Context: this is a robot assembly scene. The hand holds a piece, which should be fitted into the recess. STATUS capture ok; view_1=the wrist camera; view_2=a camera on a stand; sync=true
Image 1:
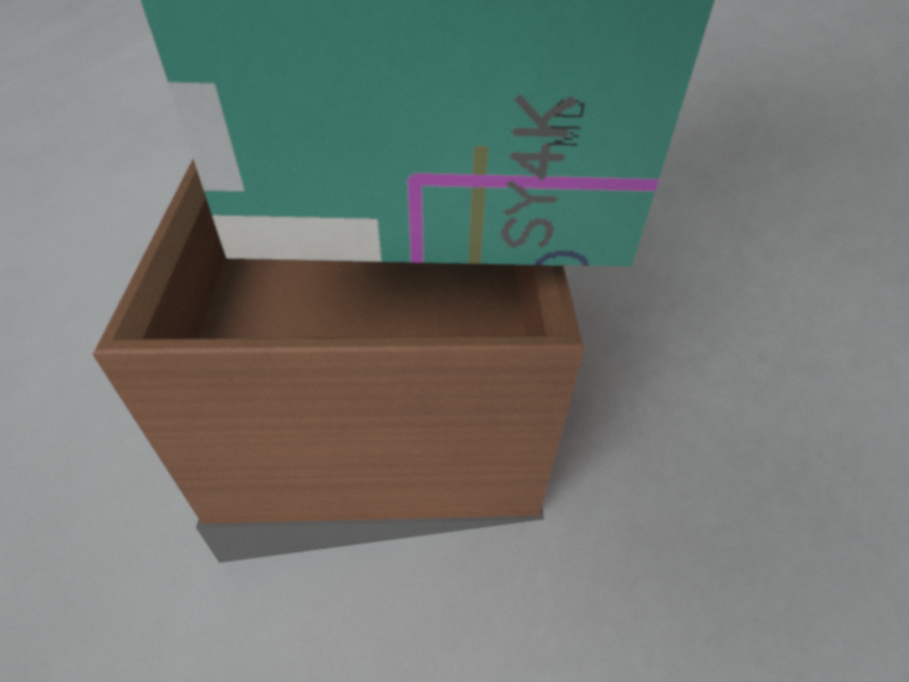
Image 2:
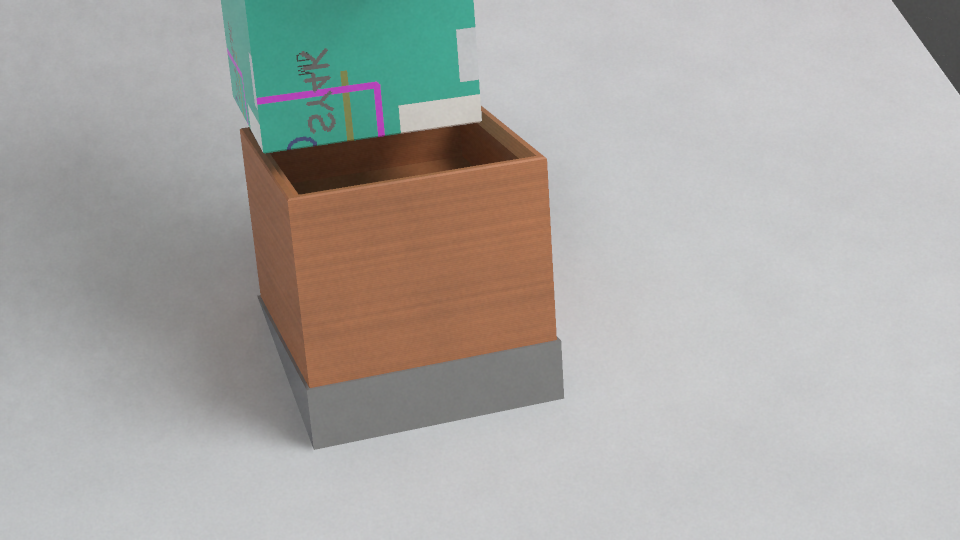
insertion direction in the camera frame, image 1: [-0.03, 0.68, 0.73]
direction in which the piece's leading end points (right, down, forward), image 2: [0.07, 0.93, 0.37]
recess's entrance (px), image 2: (385, 141)
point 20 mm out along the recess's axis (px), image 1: (345, 67)
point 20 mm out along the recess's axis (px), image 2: (377, 53)
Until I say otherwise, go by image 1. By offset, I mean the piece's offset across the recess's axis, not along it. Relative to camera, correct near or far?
Near
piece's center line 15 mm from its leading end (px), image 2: (345, 44)
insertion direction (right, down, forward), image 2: [0.07, 0.93, 0.37]
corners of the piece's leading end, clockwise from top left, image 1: (301, 82), (577, 89), (631, 268), (227, 260)
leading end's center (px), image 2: (352, 109)
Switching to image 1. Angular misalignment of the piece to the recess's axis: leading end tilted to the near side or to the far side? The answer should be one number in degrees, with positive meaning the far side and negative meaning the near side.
0
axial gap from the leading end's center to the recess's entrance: 5.2 mm
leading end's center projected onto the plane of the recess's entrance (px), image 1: (436, 189)
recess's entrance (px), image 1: (361, 206)
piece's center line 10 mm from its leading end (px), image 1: (436, 91)
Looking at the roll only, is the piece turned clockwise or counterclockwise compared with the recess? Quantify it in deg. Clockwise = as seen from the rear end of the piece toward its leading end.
2° clockwise
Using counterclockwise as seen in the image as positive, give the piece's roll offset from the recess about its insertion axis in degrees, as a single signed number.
-2
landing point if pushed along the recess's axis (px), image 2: (354, 131)
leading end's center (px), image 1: (436, 158)
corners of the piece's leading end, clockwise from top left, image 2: (233, 97), (429, 71), (482, 122), (263, 154)
